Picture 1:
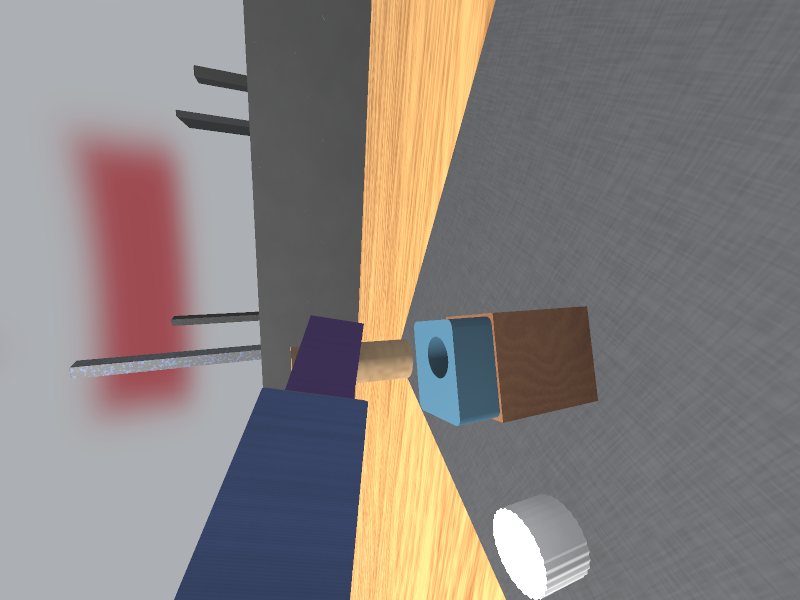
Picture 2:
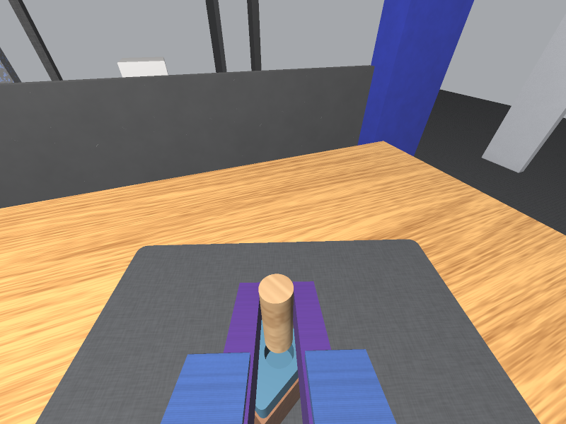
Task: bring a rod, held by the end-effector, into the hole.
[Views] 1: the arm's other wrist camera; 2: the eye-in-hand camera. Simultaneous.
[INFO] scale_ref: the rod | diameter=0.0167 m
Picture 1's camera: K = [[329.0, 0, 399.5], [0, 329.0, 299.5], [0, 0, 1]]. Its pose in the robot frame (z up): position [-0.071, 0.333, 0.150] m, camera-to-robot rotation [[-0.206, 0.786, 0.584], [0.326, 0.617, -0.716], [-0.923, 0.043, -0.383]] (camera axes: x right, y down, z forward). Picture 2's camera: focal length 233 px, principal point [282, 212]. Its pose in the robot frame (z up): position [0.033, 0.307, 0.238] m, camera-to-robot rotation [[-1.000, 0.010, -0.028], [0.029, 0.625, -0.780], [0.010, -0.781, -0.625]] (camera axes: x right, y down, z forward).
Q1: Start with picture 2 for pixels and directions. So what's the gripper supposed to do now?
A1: Swing the rod's rear end 3° nearer to the camera, pivoting on its tip. Shift the rod 1.8 mm nearer to the camera. Then slide it straight in.
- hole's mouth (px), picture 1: [437, 357]
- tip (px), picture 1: [405, 358]
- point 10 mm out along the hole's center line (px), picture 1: [417, 359]
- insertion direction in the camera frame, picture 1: [0.92, -0.04, 0.38]
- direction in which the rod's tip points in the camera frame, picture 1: [0.94, -0.03, 0.33]
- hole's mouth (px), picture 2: [279, 351]
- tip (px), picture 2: [278, 338]
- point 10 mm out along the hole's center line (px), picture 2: [279, 344]
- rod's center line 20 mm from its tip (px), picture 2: [277, 319]
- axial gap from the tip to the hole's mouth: 14.8 mm
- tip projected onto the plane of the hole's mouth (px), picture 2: [278, 348]
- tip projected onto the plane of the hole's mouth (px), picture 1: [435, 354]
